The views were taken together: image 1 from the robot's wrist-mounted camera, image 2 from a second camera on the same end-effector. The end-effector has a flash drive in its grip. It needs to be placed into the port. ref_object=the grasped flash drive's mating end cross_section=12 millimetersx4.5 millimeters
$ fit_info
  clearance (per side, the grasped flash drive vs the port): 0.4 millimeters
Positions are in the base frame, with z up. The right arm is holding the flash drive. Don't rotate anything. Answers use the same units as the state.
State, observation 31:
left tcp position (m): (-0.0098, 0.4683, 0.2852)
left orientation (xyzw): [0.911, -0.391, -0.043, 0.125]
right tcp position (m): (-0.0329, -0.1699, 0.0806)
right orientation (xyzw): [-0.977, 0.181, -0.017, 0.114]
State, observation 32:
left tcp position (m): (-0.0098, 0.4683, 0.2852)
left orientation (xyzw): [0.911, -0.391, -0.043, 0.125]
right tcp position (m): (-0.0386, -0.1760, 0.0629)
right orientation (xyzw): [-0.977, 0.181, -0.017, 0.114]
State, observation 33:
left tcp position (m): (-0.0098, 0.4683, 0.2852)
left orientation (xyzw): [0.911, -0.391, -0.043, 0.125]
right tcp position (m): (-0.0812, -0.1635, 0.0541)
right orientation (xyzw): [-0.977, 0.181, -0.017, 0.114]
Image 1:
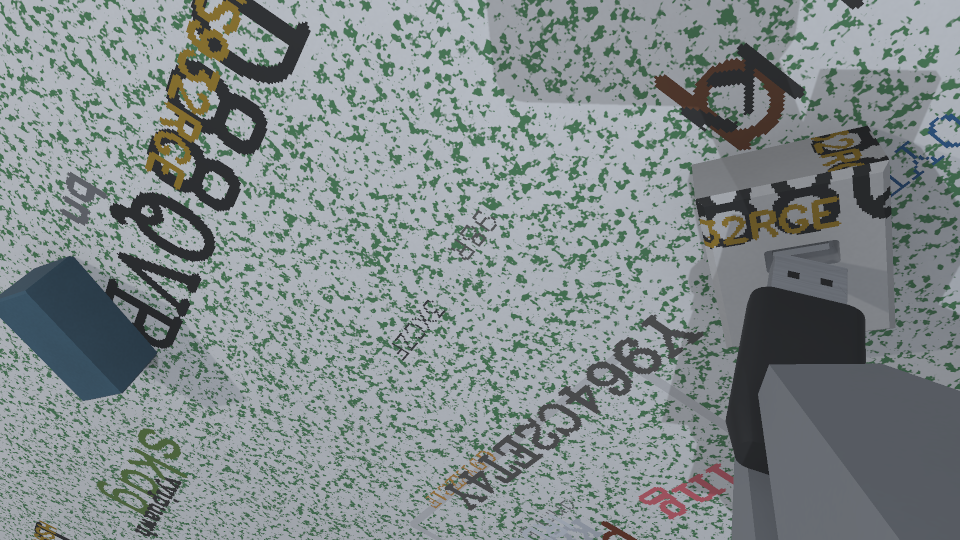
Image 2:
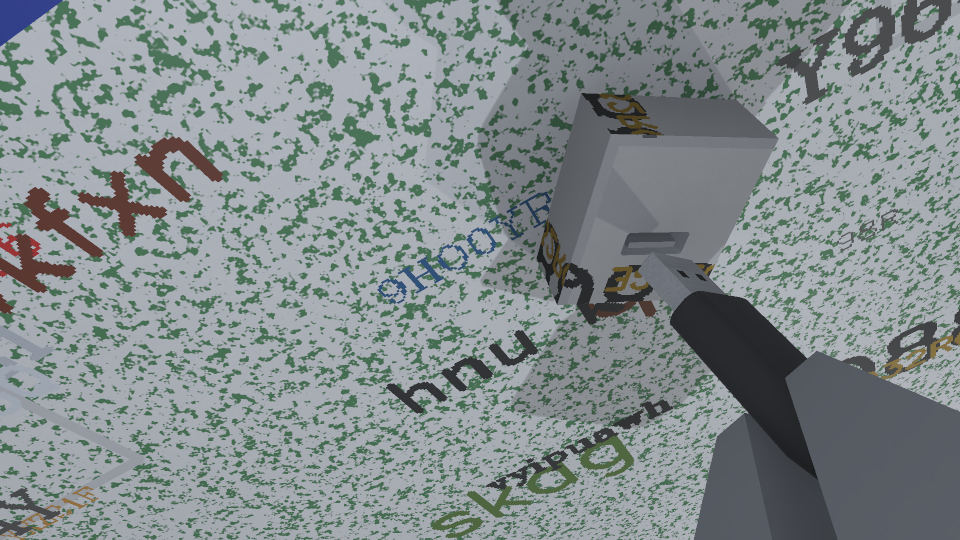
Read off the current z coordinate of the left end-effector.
0.2852 m
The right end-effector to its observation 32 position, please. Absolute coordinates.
(-0.0386, -0.1760, 0.0629)
